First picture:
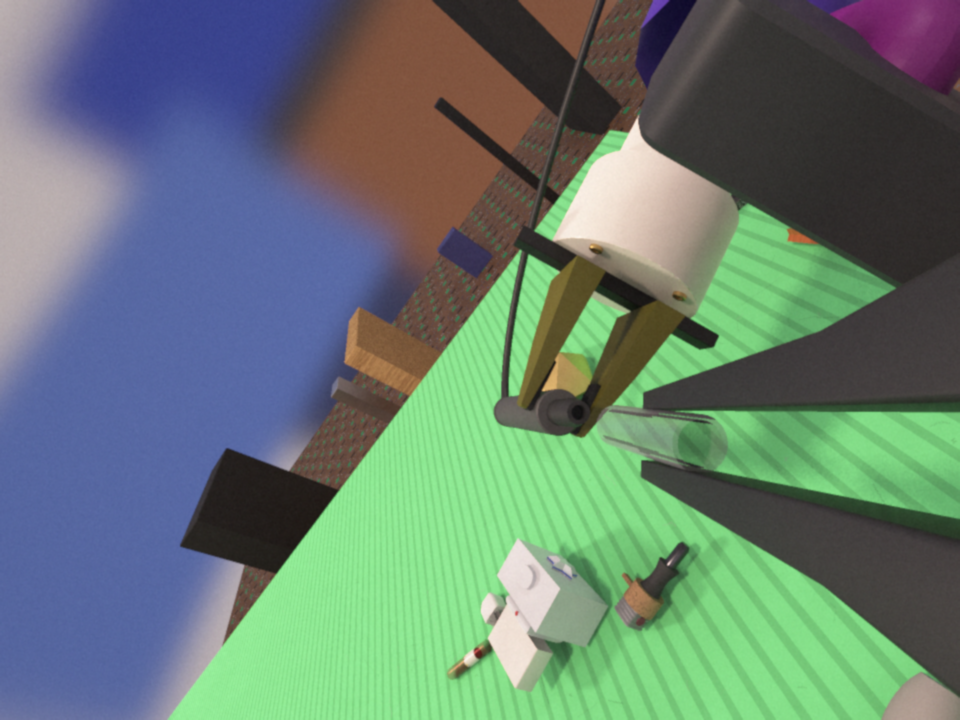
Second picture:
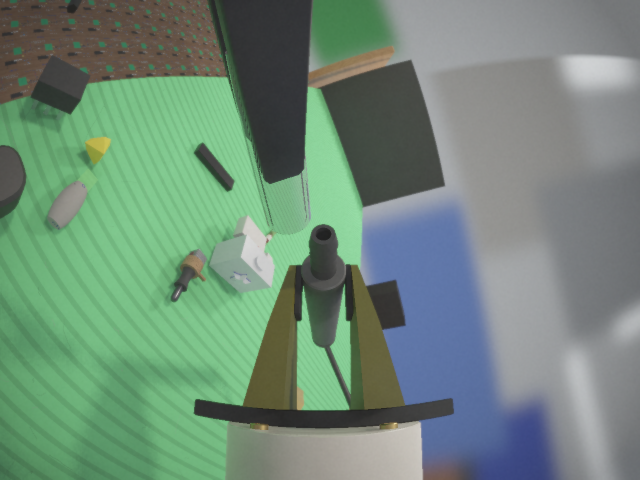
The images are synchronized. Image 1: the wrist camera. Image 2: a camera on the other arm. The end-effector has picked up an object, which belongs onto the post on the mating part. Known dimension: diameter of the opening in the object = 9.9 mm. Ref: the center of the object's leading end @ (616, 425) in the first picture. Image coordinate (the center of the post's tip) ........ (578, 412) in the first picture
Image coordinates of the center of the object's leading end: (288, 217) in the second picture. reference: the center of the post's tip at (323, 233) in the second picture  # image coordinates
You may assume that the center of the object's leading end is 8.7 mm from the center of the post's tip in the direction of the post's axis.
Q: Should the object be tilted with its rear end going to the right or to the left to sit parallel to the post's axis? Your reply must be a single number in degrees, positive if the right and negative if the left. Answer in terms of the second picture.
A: 1
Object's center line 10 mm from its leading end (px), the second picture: (283, 190)
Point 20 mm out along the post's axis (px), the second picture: (323, 185)
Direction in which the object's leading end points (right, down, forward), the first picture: [-0.13, 0.06, 0.99]
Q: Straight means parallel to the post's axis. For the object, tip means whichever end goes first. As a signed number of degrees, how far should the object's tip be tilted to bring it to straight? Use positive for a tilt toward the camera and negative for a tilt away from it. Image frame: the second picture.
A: -3°
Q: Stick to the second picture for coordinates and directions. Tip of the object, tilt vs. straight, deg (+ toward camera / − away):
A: 3°
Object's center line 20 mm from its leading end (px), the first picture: (645, 432)
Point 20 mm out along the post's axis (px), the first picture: (601, 412)
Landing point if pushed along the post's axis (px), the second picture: (291, 235)
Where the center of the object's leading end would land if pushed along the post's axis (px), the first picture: (605, 424)
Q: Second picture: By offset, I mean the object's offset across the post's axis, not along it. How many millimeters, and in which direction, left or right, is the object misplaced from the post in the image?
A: 9 mm, left
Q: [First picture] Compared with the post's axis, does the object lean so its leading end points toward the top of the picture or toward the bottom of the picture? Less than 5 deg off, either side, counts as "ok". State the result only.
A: ok
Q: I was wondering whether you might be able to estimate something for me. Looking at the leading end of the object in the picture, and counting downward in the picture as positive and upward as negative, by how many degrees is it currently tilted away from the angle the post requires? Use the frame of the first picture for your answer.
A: -3°
